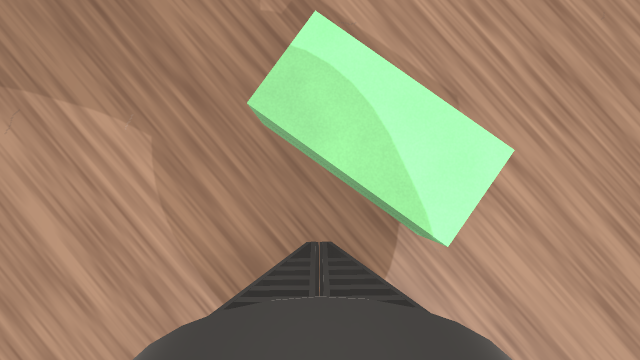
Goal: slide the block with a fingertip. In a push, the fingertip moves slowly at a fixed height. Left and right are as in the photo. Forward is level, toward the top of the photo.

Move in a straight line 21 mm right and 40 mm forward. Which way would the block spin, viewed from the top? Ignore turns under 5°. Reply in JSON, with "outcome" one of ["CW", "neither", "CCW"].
{"outcome": "CCW"}

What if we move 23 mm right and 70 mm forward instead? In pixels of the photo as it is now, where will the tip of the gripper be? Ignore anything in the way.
(379, 73)
